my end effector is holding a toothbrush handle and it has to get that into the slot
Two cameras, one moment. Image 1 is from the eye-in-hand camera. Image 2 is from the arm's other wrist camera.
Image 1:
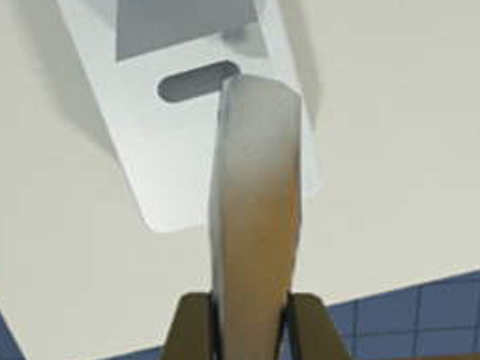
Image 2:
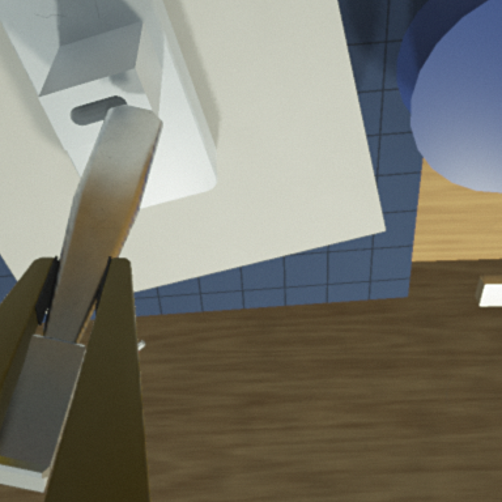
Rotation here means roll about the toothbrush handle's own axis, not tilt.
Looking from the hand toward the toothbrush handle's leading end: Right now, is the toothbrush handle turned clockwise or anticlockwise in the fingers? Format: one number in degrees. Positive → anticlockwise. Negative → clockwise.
-12.5
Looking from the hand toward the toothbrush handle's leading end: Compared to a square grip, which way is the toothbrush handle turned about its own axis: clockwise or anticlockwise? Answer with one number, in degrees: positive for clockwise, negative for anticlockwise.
12.5
